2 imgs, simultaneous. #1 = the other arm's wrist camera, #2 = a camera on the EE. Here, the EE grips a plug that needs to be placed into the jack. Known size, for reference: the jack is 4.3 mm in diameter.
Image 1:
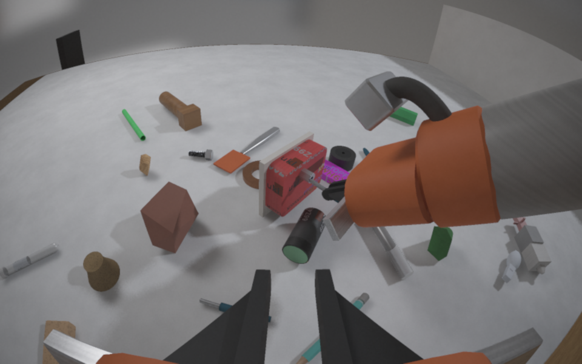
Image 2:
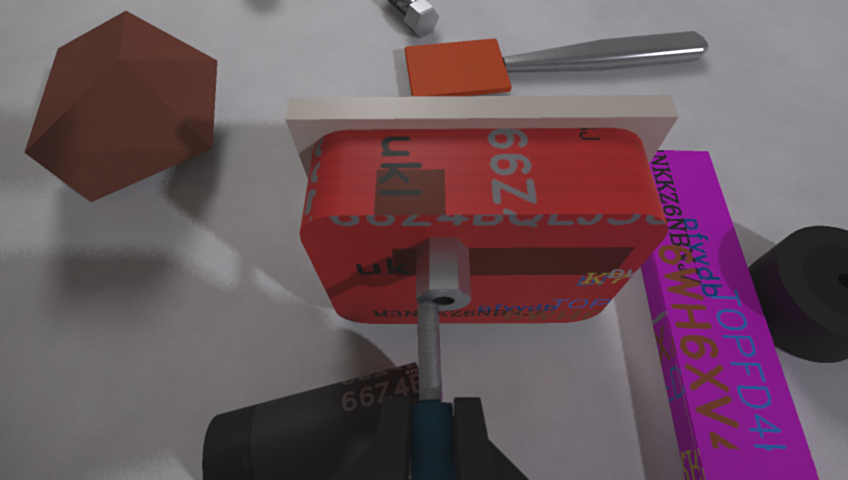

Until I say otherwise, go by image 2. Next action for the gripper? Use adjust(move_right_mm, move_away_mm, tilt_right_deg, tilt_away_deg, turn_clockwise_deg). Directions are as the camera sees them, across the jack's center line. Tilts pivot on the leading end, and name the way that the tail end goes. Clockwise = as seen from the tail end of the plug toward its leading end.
adjust(3.0, -0.2, -2, -6, 0)
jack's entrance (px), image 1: x=311, y=178
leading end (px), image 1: x=310, y=180
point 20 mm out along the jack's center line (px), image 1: x=329, y=188
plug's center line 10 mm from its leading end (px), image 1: x=319, y=186
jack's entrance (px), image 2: x=443, y=300
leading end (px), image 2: x=427, y=302
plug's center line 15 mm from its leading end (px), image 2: x=430, y=386
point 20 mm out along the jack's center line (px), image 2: x=445, y=413
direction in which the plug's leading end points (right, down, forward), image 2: [-0.04, -0.91, 0.42]
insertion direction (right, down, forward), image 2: [0.00, -0.86, 0.51]
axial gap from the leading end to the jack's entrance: 0.3 mm
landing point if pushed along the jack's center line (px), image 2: x=427, y=301
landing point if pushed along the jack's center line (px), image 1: x=309, y=180
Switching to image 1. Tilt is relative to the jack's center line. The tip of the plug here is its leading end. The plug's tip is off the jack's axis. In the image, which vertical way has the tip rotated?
Up
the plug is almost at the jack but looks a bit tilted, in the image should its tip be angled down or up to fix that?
its tip should be angled down.
